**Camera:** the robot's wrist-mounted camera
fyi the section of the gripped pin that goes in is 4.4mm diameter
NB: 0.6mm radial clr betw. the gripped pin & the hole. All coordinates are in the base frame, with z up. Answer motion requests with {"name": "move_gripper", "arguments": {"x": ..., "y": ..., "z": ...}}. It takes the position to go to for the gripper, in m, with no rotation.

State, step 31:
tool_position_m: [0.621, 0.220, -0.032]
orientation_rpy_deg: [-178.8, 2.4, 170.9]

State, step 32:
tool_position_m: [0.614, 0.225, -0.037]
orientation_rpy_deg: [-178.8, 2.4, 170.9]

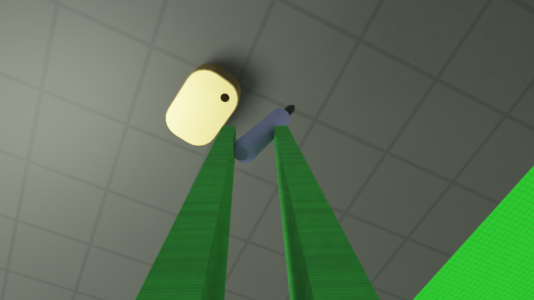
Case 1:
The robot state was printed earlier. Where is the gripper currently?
[0.614, 0.225, -0.037]
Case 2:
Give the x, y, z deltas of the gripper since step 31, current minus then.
[-0.007, 0.005, -0.005]
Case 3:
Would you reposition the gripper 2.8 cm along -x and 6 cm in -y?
{"name": "move_gripper", "arguments": {"x": 0.586, "y": 0.165, "z": -0.037}}
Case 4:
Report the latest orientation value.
[-178.8, 2.4, 170.9]
